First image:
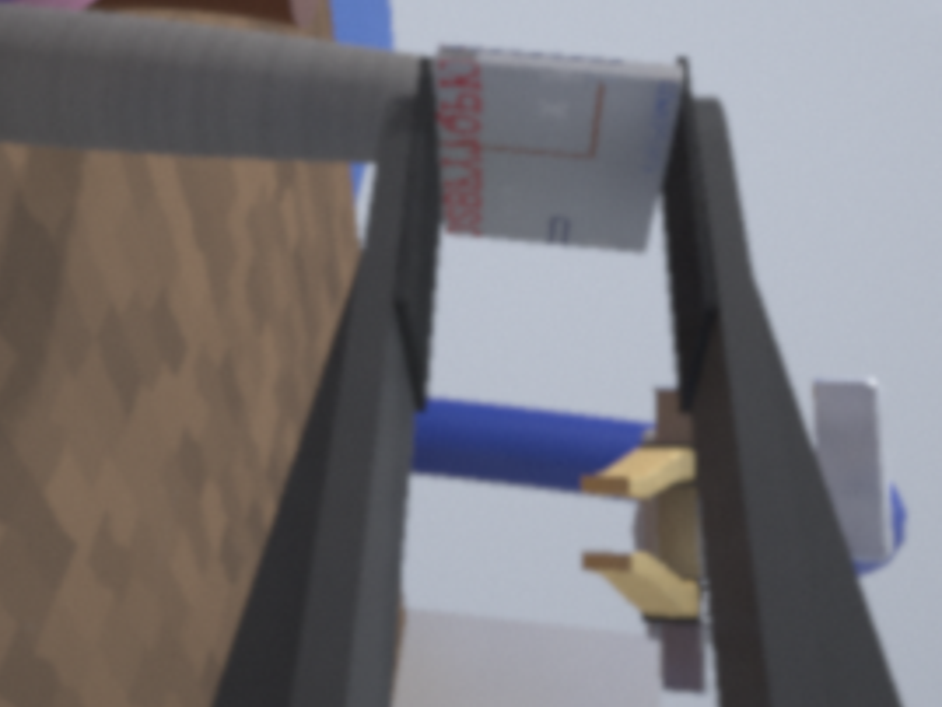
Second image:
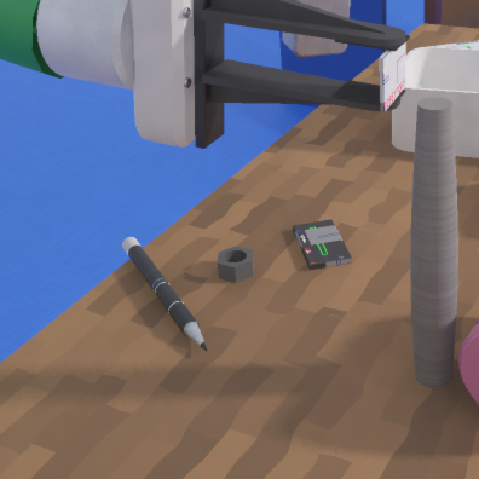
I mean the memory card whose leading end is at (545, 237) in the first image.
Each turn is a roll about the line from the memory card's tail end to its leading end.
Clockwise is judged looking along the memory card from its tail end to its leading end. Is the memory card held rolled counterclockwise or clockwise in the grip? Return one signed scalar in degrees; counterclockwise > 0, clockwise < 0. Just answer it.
-4

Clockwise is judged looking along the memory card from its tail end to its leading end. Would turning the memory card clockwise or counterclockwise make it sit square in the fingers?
counterclockwise

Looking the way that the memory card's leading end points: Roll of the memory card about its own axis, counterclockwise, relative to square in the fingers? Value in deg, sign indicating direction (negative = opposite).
-4
